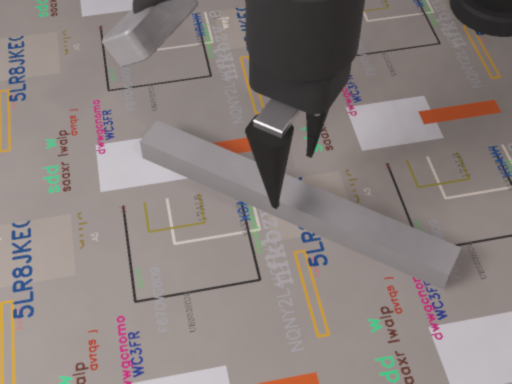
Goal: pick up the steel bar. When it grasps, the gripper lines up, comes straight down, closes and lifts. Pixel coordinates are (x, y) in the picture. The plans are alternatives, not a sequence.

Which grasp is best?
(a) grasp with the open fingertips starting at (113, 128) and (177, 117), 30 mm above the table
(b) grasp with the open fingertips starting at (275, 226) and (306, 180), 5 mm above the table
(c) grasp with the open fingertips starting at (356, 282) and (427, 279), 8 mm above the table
(b)
